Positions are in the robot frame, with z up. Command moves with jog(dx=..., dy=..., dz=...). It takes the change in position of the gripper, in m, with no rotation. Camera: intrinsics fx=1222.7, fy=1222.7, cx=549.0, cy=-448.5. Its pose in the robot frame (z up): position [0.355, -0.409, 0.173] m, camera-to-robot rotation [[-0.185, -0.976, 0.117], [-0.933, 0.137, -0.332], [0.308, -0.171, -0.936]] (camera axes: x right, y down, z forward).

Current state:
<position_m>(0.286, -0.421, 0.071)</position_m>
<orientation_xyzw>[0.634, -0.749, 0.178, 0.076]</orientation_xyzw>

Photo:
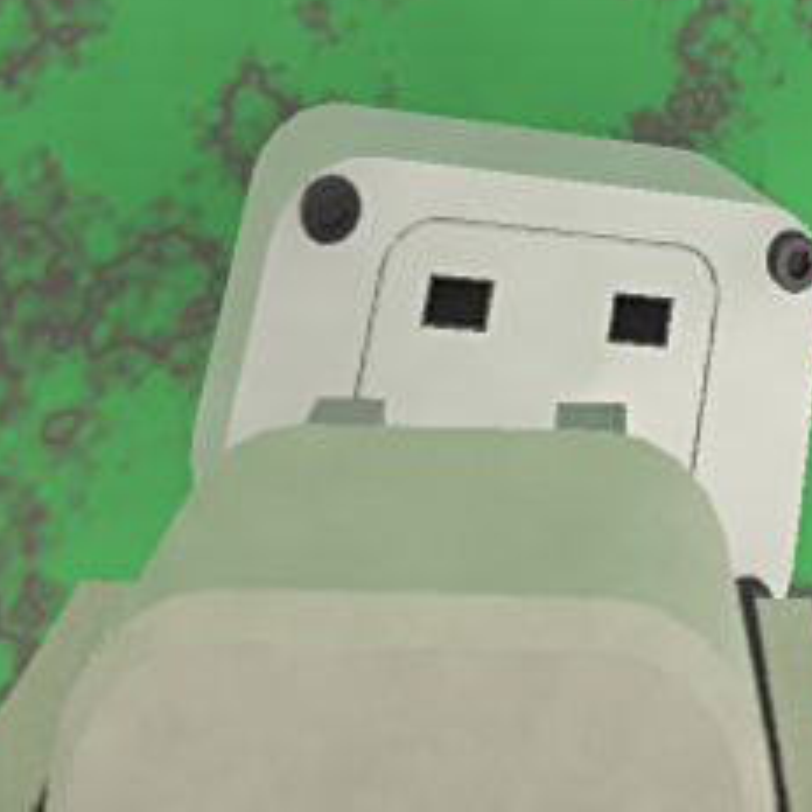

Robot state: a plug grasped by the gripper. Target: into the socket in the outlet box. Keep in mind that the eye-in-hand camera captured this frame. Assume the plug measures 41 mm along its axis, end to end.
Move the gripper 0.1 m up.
jog(dx=0.000, dy=0.000, dz=0.100)

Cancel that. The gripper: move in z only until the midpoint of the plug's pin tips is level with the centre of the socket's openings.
jog(dx=0.000, dy=0.000, dz=-0.023)
